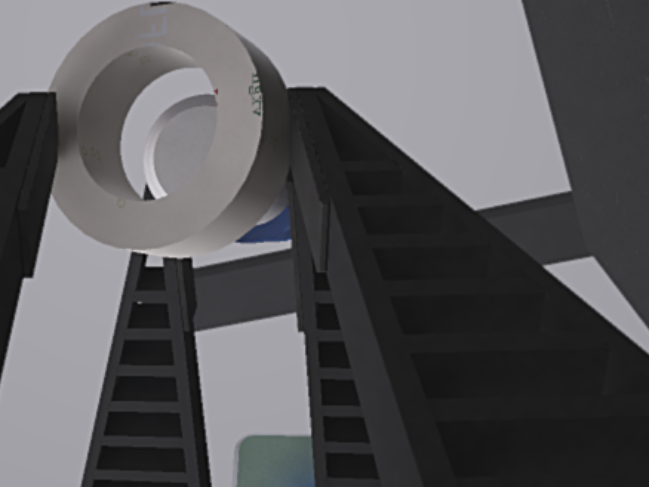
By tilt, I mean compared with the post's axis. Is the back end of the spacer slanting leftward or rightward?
It slants leftward.
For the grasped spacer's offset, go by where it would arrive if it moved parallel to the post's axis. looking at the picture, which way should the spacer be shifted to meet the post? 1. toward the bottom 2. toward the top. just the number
1
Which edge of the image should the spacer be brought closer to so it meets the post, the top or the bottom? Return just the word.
bottom
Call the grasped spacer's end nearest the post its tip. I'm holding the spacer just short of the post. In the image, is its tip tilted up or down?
Down
